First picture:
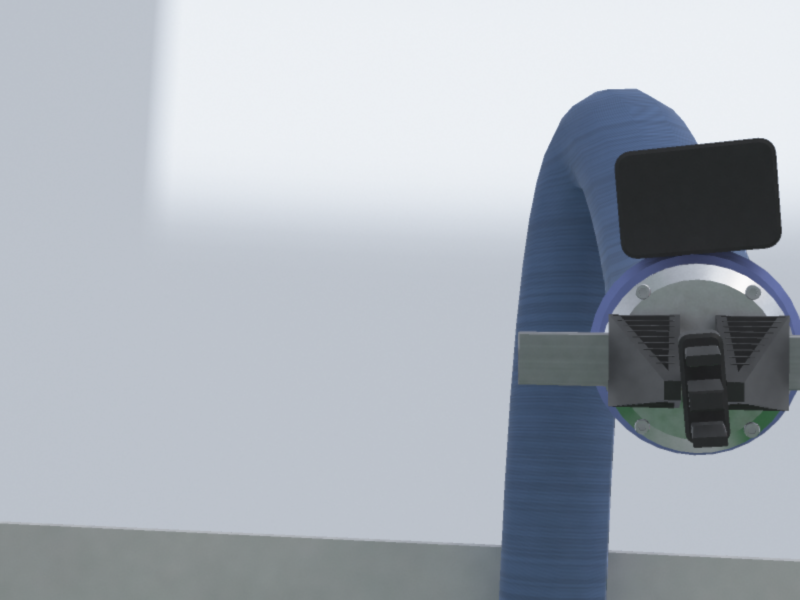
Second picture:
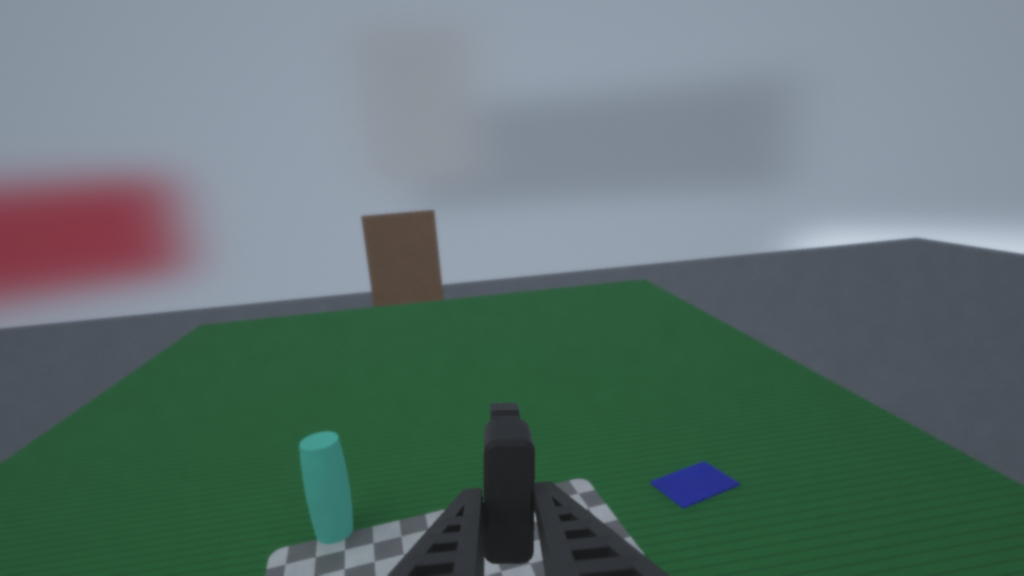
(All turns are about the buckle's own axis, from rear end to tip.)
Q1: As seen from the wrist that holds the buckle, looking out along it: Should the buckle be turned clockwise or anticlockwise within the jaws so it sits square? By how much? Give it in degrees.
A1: 5 degrees anticlockwise

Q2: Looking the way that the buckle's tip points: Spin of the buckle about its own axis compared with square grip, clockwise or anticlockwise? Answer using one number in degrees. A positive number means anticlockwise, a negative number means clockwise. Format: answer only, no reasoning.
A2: -5

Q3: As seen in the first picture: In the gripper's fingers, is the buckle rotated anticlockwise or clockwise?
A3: Anticlockwise

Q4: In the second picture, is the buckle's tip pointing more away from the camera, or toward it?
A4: Away
